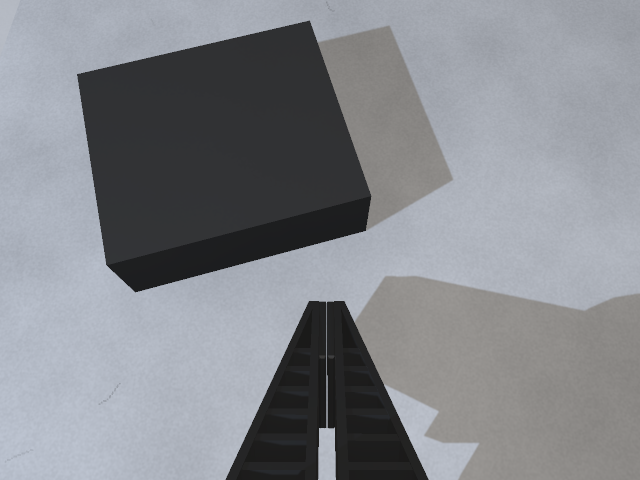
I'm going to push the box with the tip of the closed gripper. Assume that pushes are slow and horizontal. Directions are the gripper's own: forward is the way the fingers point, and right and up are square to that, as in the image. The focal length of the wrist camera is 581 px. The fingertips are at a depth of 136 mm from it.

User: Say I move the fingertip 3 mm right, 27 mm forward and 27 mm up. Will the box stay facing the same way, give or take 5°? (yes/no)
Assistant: no
